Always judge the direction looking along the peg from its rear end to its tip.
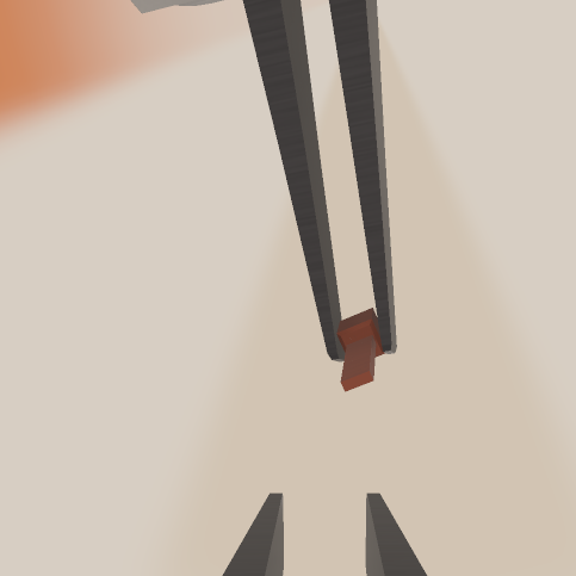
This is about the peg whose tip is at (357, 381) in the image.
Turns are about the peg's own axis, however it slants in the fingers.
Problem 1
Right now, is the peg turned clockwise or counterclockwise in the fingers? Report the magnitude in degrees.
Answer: clockwise, 13°
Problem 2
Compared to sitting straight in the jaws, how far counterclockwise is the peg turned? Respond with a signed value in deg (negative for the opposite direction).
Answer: -13
